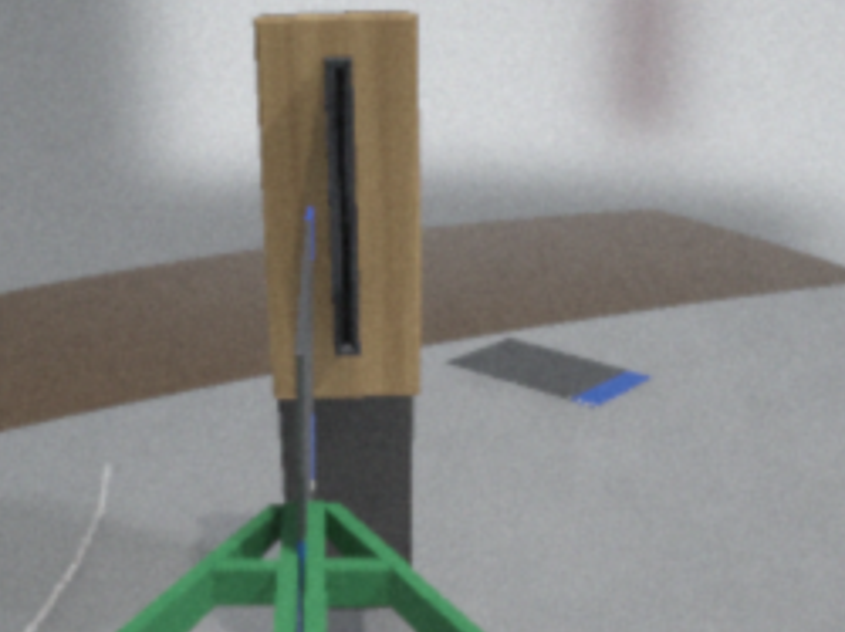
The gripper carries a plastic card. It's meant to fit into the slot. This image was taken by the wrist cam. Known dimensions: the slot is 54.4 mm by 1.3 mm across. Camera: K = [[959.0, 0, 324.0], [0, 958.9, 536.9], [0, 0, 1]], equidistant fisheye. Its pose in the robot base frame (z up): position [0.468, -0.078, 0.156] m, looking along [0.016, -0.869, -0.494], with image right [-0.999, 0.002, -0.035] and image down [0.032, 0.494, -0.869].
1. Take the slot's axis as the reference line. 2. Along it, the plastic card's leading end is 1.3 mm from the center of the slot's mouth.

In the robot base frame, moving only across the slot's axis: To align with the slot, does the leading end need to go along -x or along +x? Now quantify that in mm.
-x, 7.1 mm

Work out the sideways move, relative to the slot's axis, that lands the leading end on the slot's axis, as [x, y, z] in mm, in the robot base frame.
[-7.1, 0.0, 25.8]

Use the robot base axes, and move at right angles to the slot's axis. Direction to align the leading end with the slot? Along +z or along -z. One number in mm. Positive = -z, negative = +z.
-25.8

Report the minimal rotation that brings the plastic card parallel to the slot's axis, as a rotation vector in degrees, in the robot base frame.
[0, 0, 0]

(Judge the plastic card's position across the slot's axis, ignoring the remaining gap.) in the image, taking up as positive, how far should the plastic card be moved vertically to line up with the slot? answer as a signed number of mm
+26.1 mm

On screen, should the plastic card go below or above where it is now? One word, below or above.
above
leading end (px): (310, 343)
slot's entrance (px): (343, 211)
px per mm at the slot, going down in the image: 5.2
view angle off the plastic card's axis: 18°
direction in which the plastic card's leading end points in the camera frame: [0.00, -0.49, 0.87]
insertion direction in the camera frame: [0.00, -0.49, 0.87]
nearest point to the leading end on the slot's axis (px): (343, 212)
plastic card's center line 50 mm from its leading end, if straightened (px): (306, 449)
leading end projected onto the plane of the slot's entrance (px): (310, 341)
